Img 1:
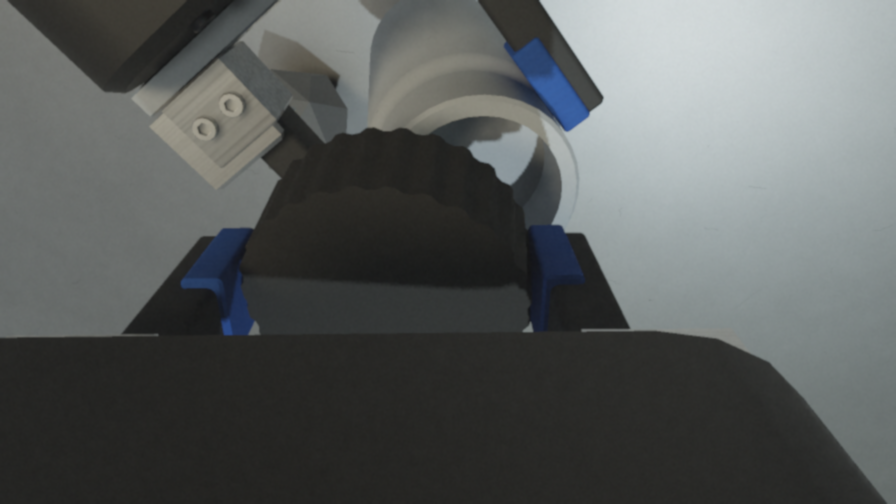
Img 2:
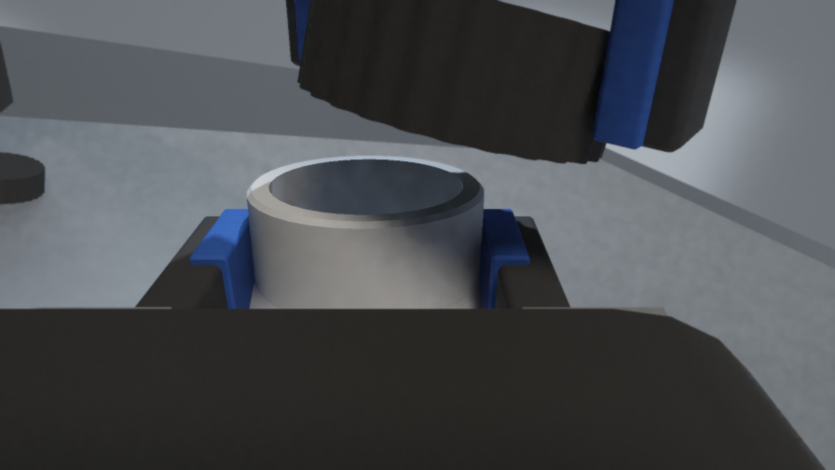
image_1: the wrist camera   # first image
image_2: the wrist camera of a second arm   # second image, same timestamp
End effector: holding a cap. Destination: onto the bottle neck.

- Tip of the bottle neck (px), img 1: [478, 197]
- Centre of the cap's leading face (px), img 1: [398, 242]
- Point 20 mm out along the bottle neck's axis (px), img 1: [492, 244]
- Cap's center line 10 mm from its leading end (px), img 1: [391, 276]
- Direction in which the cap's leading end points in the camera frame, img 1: [0.07, -0.65, 0.76]
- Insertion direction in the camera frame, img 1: [-0.09, -0.53, 0.84]
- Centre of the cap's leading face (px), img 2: [450, 114]
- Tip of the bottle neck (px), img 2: [367, 182]
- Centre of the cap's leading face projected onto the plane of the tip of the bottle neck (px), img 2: [447, 199]
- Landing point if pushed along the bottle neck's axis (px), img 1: [396, 206]

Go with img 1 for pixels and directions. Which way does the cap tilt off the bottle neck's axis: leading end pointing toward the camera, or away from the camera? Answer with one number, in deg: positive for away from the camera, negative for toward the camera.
-7

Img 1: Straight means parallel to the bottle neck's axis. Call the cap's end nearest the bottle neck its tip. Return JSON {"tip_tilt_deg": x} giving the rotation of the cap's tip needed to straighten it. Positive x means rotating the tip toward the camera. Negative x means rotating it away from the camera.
{"tip_tilt_deg": -7}

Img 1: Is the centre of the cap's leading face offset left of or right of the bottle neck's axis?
Left

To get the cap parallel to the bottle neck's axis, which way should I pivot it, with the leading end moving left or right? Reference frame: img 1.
Left

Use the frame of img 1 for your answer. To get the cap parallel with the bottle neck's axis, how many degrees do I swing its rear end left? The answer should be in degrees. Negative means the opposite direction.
-10

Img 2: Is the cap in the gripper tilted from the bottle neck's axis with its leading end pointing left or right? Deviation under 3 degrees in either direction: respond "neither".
Left

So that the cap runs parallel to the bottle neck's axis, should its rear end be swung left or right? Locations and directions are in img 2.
Left
